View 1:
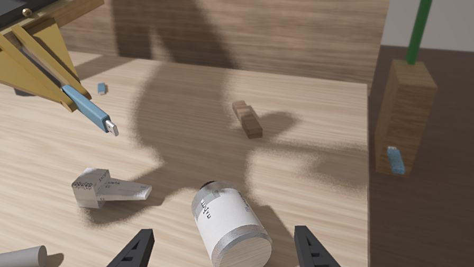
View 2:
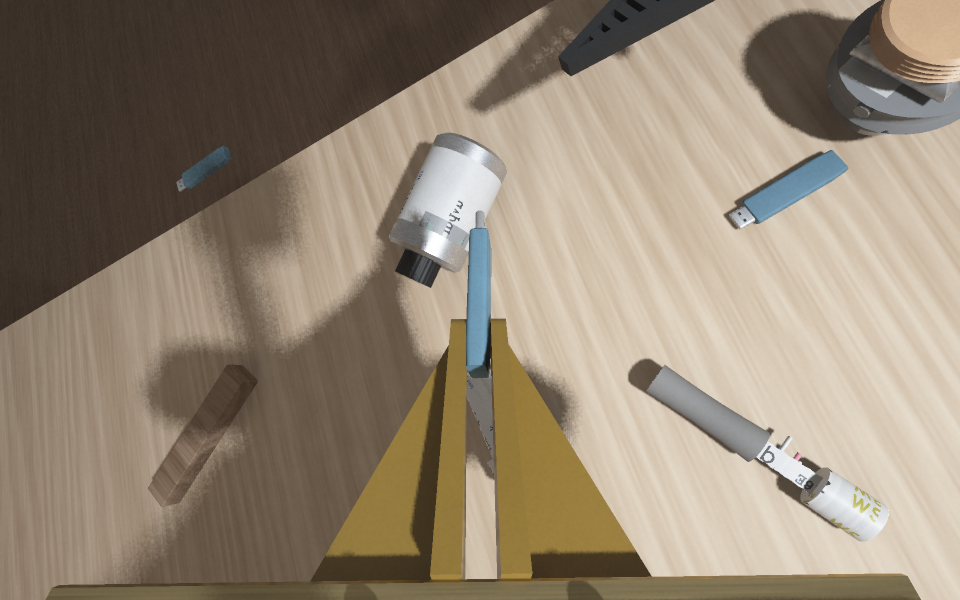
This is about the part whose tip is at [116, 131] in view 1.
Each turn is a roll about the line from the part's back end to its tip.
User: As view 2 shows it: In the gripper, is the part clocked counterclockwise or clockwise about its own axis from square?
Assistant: counterclockwise

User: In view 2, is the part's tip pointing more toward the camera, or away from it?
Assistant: away

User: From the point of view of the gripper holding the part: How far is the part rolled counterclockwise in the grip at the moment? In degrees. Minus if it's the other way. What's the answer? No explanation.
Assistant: 6
